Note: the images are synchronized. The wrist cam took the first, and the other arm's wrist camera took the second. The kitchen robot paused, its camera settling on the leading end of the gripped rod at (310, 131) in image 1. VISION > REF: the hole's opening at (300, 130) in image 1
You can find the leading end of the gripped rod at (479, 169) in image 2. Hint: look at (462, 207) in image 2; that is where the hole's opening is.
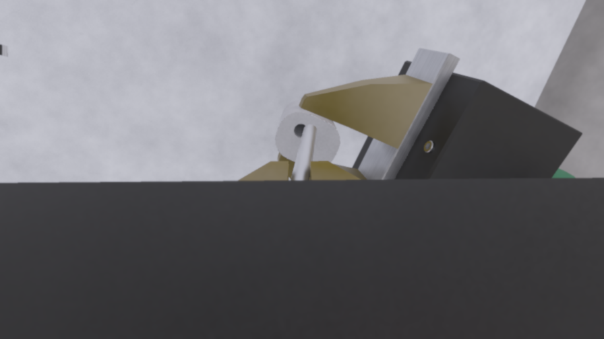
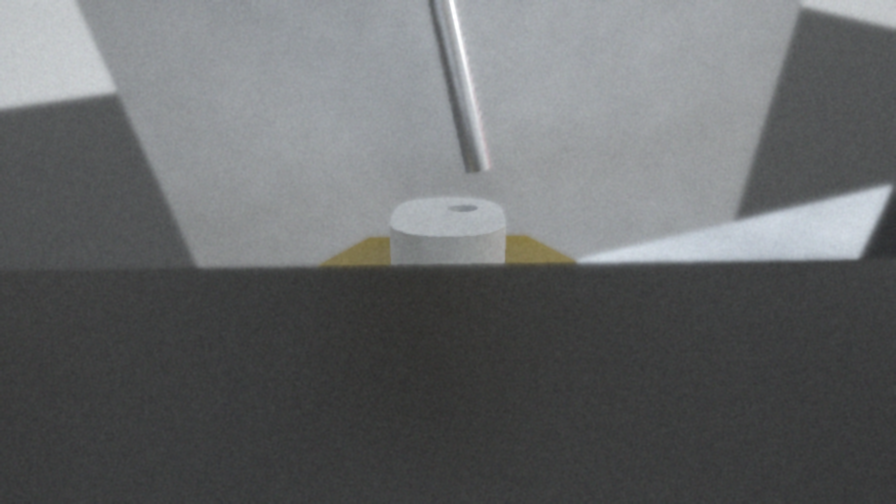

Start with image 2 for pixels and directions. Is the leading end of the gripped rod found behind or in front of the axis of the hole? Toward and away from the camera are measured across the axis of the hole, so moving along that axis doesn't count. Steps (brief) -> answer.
Image 2: tip at (479, 169), hole at (462, 207)
Image 1: tip at (310, 131), hole at (300, 130)
Let g be the gap along the axis, d the offset away from image 2's camera, and s the offset to the right in image 2
s ≈ 3.0 mm
In image 2 it looks 6.7 mm out along the axis: 0.97 g + 0.26 d = 6.7
In image 1 it looks 3.5 mm across the axis (right is positive): -0.89 d + 0.46 s = 3.5
Solving: g = 7.5 mm, d = -2.4 mm
Answer: in front
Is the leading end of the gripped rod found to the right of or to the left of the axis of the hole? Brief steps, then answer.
Tip at (479, 169), hole at (462, 207)
Gap along the axis ≈ 7.6 mm
Pushed straight in, it lands at (478, 211)
Its miss has a component of 16.2 px to the right
Scale that way ≈ 5.45 px/mm
Offset = 16.2 / 5.45 = 3.0 mm
Answer: right
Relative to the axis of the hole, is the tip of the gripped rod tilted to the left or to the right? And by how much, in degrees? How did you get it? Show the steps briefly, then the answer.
Tip at (479, 169)
20 mm back along its center line: (452, 50)
If it were straight, that would be at (480, 46)
The difference has a component of 28.0 px to the left
At about 6.13 px/mm, that's 28.0 / 6.13 = 4.6 mm
Its tail end leans asin(4.6 / 20) = 13° that way, so its tip points to the right
Answer: right, 13 deg
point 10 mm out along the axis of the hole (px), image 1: (301, 136)
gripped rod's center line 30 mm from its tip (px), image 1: (301, 172)
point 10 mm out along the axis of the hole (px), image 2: (462, 153)
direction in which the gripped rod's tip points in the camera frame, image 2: [0.23, 0.92, 0.32]
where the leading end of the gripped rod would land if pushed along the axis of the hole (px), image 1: (309, 126)
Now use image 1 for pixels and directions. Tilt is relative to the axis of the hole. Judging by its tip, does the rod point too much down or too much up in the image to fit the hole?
up
